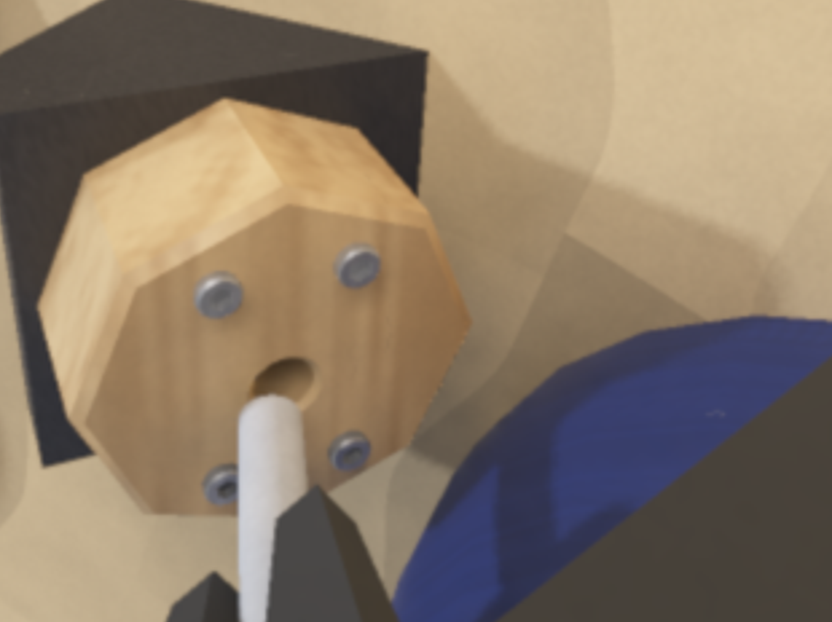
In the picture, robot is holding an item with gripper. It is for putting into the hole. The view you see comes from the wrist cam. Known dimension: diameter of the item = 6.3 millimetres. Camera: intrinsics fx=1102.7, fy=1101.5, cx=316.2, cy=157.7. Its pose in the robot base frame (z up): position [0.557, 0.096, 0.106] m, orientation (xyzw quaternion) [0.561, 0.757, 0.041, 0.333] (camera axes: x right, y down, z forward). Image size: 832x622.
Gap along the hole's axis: 2.5 mm
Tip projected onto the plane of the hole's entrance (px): [262, 403]

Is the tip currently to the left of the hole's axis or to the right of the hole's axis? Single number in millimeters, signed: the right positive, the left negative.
-2.8

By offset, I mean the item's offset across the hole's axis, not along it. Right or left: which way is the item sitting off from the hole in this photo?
left

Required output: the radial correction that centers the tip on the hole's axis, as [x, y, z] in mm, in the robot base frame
[-1.4, 1.5, -1.9]

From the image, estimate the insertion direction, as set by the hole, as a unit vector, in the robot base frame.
[0.11, -0.74, -0.67]
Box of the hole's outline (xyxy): [254, 362, 316, 414]
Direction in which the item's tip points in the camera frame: [-0.06, -0.50, 0.86]
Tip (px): [270, 419]
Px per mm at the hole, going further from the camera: 7.1
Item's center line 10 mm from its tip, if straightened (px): [305, 491]

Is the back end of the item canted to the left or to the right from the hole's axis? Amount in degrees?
16.3 degrees left

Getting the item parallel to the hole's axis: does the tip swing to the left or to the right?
Left
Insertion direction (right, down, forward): [-0.36, -0.47, 0.81]
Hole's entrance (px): [285, 388]

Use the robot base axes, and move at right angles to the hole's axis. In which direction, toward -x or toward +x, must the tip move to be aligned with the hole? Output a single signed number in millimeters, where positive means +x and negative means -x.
-1.4
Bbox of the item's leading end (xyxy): [239, 396, 302, 443]

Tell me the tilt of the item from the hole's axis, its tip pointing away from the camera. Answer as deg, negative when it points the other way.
+5.7
